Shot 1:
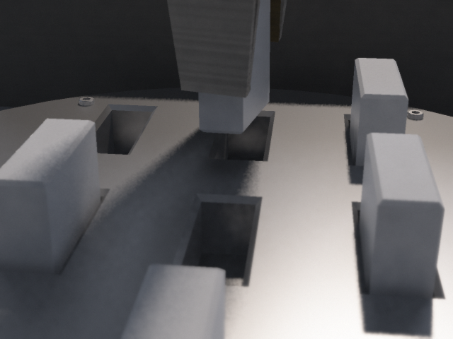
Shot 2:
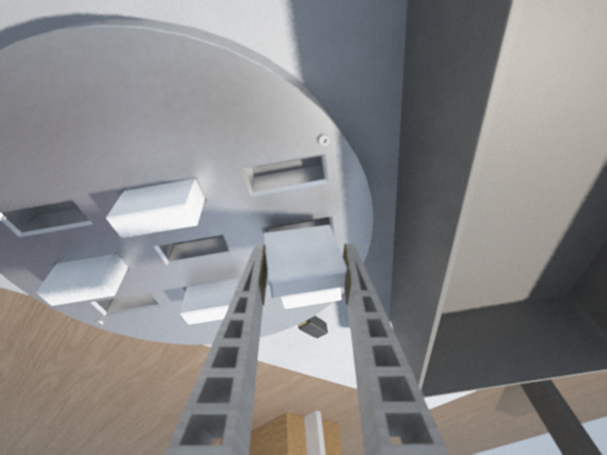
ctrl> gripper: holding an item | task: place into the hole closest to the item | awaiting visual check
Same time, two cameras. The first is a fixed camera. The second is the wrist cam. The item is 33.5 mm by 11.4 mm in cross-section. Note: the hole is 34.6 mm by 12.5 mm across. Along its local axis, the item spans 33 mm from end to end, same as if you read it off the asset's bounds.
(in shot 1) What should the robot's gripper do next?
Swing the item's back end 6° closer to the camera, pivoting on its leading end. Roll it 8° counterclockwise, as seen from its back end. Move the item 2.1 mm right and 0.8 mm farther from the camera. Then push it straight in.
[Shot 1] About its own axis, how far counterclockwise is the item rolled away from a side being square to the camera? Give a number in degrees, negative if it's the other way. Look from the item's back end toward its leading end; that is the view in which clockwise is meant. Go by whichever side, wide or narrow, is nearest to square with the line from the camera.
-14
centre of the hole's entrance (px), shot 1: (244, 133)
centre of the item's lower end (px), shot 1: (236, 117)
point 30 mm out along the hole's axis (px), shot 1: (245, 25)
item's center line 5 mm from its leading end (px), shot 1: (236, 99)
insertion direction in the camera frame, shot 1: [-0.01, 0.91, 0.41]
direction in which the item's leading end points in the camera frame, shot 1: [0.01, 0.95, 0.31]
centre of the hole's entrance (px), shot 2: (298, 232)
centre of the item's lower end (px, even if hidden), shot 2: (297, 236)
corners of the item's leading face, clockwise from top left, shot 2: (265, 233), (327, 225), (326, 239), (267, 247)
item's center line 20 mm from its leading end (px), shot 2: (304, 264)
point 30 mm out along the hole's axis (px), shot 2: (303, 276)
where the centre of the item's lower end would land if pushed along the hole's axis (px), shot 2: (296, 230)
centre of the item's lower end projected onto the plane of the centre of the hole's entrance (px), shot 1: (236, 134)
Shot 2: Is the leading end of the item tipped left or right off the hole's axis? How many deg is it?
5° left
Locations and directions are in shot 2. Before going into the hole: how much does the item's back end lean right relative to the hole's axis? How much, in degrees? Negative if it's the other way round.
5
